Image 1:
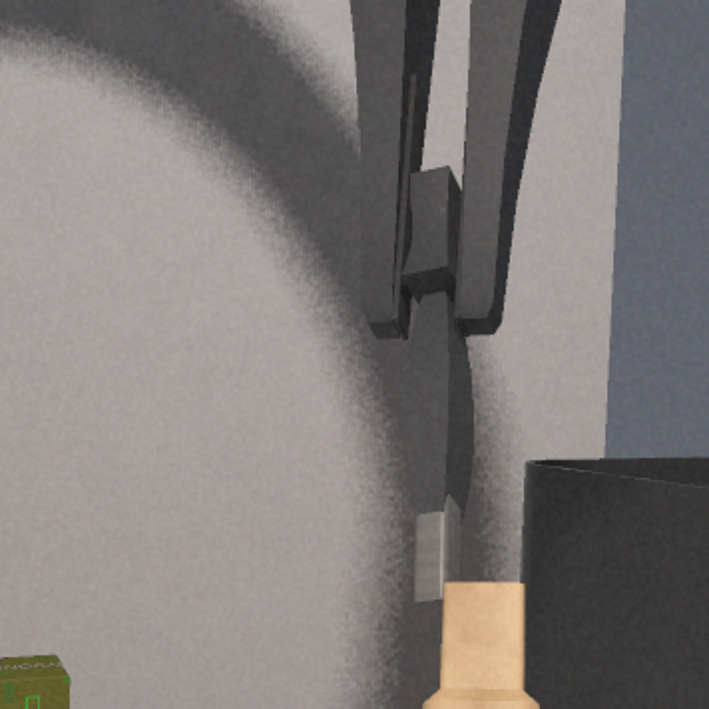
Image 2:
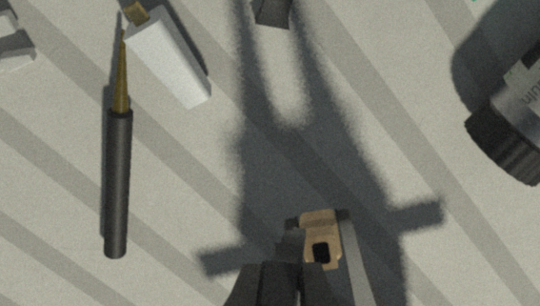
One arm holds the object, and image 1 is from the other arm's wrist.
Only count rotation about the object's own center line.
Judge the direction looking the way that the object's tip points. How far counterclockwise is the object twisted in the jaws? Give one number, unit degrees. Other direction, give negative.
-8
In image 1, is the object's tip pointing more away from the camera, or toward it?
Toward
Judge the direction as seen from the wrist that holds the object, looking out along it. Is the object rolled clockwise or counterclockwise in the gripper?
Clockwise
